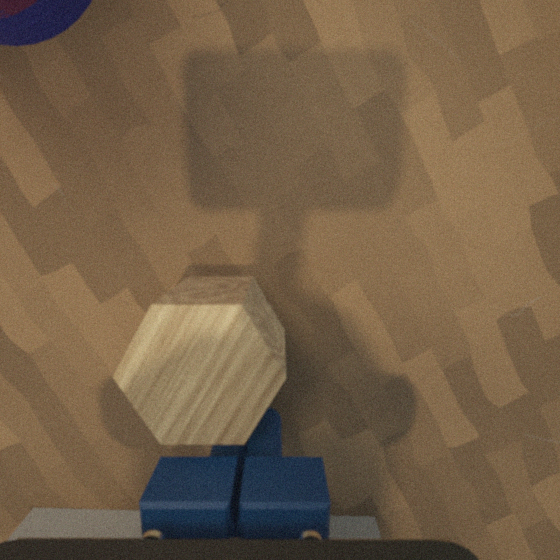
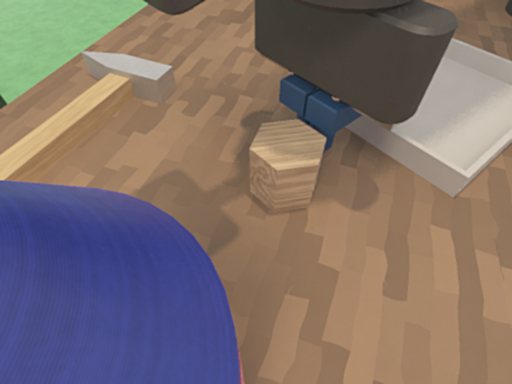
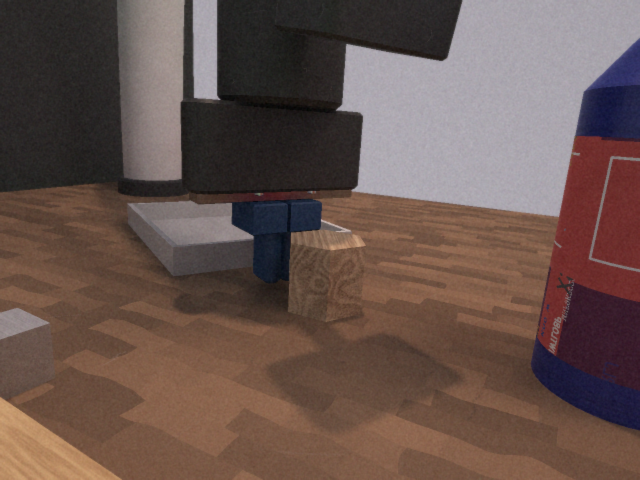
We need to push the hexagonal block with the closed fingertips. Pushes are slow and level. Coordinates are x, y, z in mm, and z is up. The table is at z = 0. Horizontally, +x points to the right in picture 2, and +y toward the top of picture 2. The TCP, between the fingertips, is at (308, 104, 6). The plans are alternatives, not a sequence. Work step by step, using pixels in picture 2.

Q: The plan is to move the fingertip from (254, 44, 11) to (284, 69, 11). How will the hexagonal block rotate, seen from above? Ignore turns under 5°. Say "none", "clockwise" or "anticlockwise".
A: Center of mass: (285, 166)
Path: (232, 210) to (280, 177)
The line of the push goes through the center of mass.
That leaves almost no lever to turn it.
Answer: none

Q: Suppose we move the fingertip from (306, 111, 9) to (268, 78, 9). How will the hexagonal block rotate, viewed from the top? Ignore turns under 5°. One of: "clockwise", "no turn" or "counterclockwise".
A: Center of mass: (285, 166)
Path: (309, 135) to (255, 169)
Looking along the push, its line passes 17 mm right of the center of mass.
Pushing on the right turns it counterclockwise.
Answer: counterclockwise

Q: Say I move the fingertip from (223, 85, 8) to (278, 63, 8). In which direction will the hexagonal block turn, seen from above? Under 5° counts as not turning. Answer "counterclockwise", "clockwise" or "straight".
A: Center of mass: (285, 166)
Path: (188, 162) to (271, 187)
Looking along the push, its line passes 11 mm right of the center of mass.
Pushing on the right turns it counterclockwise.
Answer: counterclockwise

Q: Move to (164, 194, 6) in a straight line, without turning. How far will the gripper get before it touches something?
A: Path of the gripper's tip: (312, 145) to (139, 75)
Height above the table: 6 mm to 6 mm
After 15 mm, a finger hits the hexagonal block at (308, 126).
Answer: About 15 mm

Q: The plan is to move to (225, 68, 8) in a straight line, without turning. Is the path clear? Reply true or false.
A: Path of the gripper's tip: (312, 145) to (187, 182)
Height above the table: 6 mm to 8 mm
After 4 mm, a finger hits the hexagonal block at (324, 137).
Answer: false
